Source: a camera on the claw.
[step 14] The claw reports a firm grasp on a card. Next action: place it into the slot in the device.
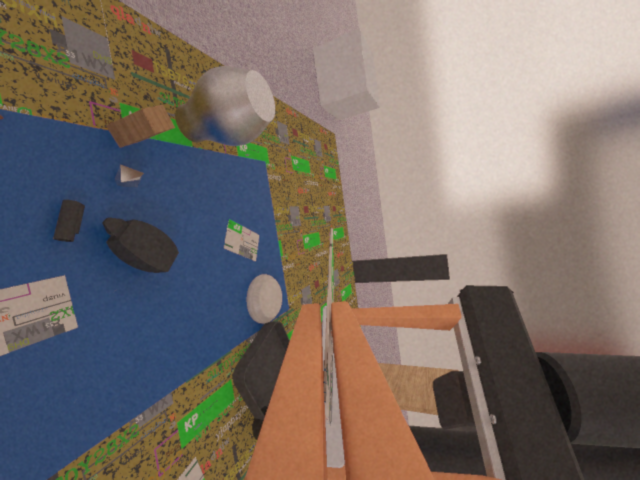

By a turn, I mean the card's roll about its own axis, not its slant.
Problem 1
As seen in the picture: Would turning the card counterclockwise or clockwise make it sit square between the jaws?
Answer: Counterclockwise
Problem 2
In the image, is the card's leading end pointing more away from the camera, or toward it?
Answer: Away
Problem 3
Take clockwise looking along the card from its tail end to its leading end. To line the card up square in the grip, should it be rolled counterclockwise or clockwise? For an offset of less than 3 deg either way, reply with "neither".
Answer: Counterclockwise
